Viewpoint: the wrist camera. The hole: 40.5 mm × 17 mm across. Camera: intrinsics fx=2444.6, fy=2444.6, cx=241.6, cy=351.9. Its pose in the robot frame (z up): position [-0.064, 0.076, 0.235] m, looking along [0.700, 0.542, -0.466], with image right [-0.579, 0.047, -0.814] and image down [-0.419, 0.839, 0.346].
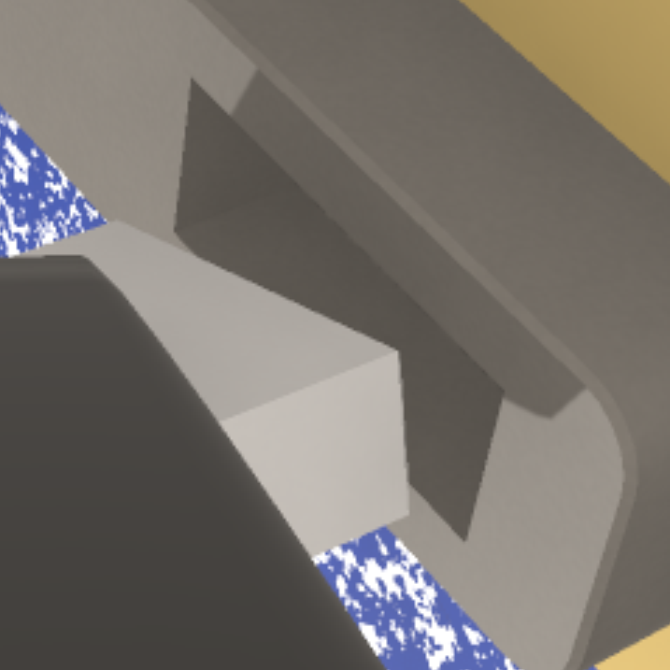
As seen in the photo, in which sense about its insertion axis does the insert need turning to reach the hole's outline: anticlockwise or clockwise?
clockwise

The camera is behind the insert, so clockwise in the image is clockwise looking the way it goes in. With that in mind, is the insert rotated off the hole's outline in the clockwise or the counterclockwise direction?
It's rotated off in the counterclockwise direction.

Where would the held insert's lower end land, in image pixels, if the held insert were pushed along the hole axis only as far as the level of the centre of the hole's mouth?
x=322, y=330

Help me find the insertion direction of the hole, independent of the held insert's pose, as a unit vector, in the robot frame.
[0.00, 0.00, -1.00]

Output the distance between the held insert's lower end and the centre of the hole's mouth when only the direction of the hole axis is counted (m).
0.0059 m

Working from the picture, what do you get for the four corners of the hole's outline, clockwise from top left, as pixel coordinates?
x=191, y=77, x=504, y=390, x=465, y=543, x=173, y=232

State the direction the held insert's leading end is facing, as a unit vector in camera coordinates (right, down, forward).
[0.81, -0.31, 0.50]

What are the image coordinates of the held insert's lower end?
x=262, y=356

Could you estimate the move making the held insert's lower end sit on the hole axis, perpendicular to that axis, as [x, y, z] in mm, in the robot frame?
[-0.5, -2.6, 0.0]

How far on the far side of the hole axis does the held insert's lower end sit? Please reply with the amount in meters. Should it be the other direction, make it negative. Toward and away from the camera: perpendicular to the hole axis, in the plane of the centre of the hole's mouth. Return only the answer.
0.0020

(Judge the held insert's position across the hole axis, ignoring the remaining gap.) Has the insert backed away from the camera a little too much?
Yes

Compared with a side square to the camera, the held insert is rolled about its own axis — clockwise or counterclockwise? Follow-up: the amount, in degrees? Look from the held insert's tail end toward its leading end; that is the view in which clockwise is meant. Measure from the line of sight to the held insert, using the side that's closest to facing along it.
Clockwise, 29°

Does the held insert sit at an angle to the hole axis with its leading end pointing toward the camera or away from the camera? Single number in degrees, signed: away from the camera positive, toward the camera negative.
2

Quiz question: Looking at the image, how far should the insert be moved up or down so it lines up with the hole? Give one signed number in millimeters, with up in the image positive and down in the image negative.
+1.8 mm

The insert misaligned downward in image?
Yes

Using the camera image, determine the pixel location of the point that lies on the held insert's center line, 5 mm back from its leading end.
x=210, y=376

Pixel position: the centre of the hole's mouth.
x=324, y=304

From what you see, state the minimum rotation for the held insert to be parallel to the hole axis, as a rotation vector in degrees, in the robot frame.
[-3, 1, 0]

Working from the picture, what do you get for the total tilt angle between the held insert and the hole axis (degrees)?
3°
